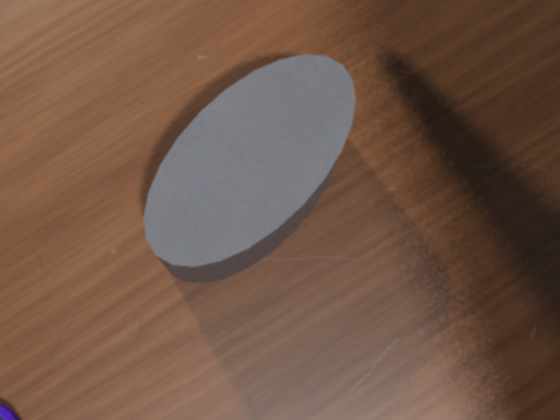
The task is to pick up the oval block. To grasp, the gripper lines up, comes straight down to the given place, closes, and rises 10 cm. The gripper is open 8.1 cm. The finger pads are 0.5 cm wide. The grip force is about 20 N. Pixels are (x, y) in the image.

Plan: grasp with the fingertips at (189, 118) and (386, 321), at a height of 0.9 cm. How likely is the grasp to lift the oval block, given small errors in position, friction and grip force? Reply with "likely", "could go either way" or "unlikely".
likely
